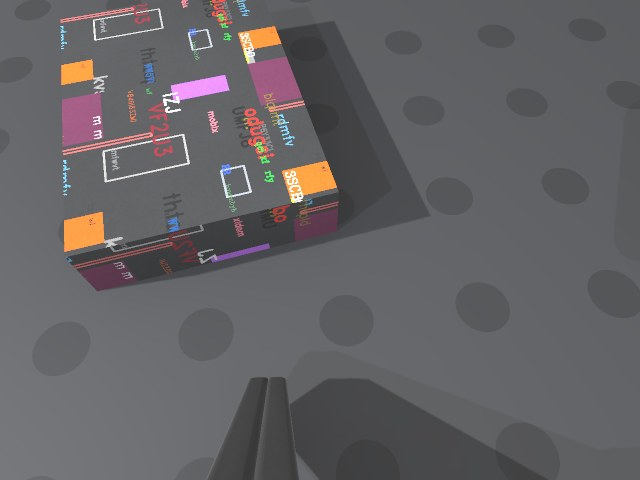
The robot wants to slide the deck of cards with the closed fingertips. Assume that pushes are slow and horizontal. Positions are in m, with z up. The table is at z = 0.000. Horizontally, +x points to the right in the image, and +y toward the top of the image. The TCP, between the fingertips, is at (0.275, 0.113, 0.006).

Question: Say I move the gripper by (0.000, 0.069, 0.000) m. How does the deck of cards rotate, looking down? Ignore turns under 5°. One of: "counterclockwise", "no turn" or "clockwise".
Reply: counterclockwise

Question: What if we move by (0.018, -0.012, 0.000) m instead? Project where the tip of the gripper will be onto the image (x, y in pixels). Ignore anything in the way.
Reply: (362, 463)

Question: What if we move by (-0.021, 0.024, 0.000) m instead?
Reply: (182, 286)
